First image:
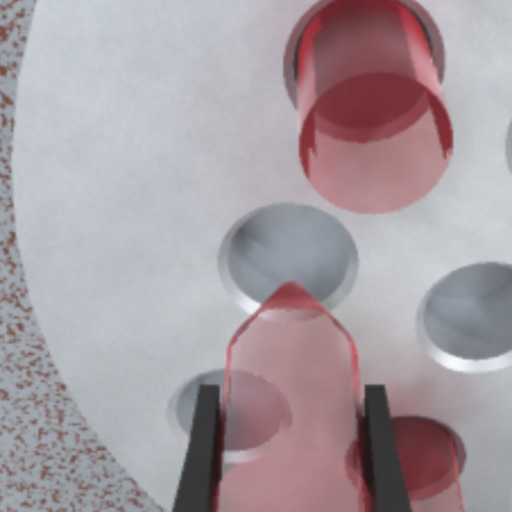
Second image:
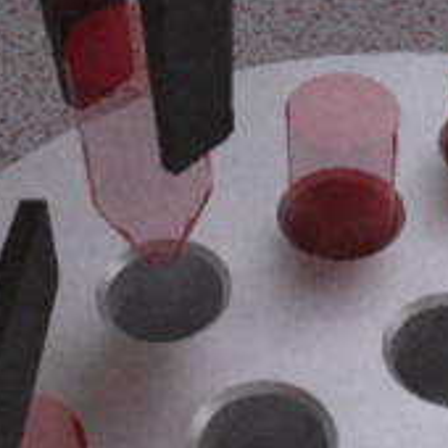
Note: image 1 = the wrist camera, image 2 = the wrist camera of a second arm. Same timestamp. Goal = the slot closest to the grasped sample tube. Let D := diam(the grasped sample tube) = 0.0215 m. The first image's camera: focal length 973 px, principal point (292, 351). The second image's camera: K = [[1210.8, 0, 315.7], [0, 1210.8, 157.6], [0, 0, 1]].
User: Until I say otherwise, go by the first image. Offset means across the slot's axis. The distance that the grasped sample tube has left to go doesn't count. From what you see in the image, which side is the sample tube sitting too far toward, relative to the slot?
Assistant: The right
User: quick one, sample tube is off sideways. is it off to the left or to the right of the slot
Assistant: to the right
